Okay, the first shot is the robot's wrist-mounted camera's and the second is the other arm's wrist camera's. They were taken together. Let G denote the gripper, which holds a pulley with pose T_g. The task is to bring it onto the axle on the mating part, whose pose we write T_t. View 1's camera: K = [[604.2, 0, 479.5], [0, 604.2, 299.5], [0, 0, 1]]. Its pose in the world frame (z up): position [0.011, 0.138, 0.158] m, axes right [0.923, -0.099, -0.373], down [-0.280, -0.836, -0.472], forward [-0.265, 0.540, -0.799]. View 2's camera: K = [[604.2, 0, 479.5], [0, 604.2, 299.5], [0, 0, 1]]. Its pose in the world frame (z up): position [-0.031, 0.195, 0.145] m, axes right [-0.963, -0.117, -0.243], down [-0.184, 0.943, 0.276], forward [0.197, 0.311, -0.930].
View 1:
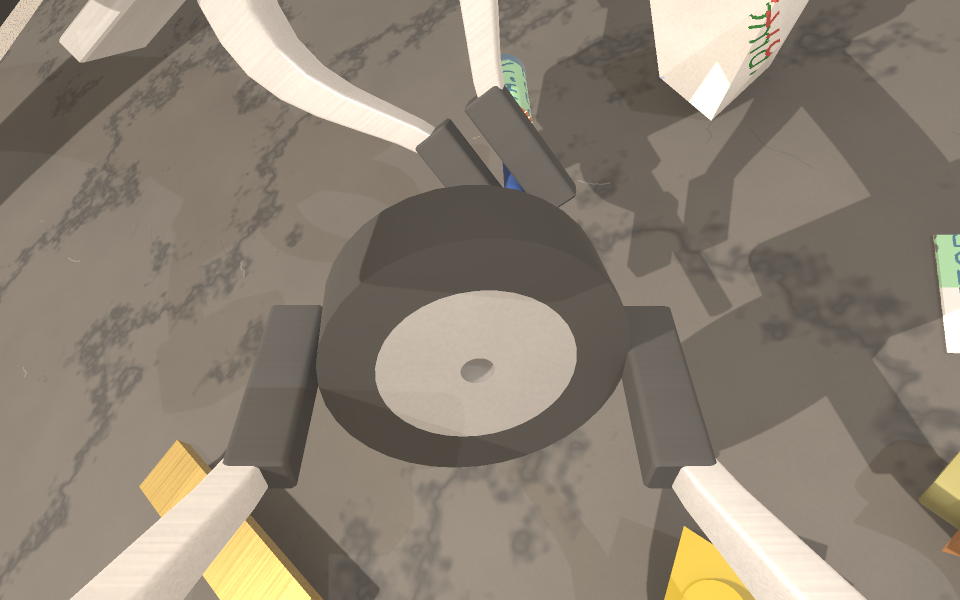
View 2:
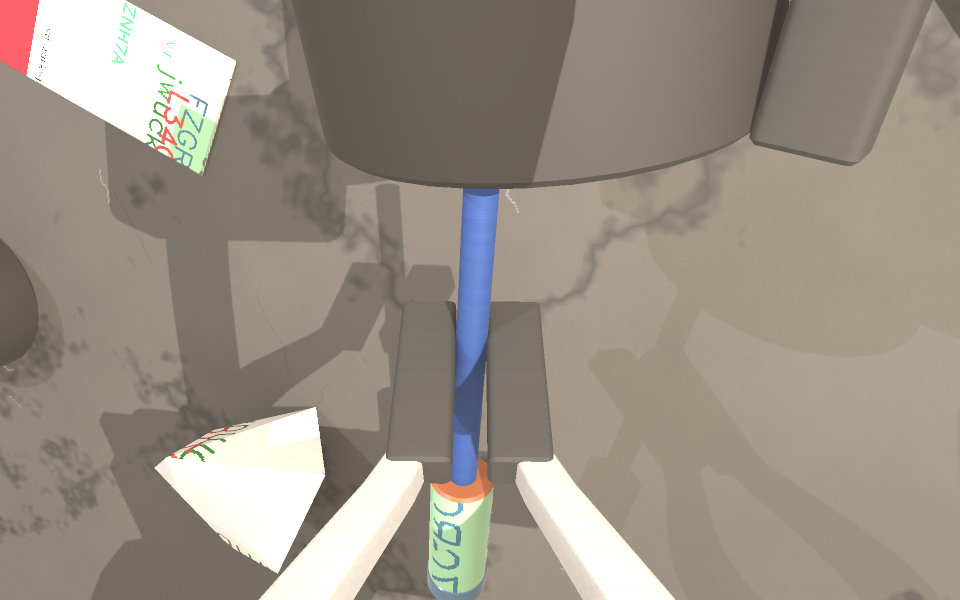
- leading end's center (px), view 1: (466, 307)
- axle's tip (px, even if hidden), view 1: (523, 273)
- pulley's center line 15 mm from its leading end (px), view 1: (477, 367)
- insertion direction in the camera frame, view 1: [-0.01, -0.71, 0.70]
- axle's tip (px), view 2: (481, 189)
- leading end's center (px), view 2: (539, 110)
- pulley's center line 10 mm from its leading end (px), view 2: (534, 16)
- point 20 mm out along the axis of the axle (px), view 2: (490, 38)
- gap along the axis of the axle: 14.0 mm
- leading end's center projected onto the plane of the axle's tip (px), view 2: (527, 222)
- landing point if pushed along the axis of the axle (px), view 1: (466, 255)
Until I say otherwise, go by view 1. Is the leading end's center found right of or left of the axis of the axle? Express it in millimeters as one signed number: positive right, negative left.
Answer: -11.0
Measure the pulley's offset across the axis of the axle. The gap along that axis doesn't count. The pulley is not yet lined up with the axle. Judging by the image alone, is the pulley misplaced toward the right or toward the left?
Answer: Toward the left
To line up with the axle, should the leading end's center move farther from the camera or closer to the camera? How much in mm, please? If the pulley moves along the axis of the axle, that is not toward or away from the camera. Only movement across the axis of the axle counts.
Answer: farther, 5.5 mm
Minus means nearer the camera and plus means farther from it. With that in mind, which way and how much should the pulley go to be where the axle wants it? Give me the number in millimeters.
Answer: +5.5 mm
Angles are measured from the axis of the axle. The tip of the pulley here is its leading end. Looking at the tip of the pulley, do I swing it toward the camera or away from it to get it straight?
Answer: Toward
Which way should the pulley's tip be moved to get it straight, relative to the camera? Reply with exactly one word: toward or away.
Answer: toward
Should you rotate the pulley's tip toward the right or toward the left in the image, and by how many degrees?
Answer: Toward the right, 7.1°
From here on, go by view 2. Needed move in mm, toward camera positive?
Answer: -10.4 mm
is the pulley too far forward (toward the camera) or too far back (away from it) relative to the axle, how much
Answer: too far forward, 10.4 mm
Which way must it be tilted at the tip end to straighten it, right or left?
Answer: left
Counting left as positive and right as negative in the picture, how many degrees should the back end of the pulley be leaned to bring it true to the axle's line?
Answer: -9.3°
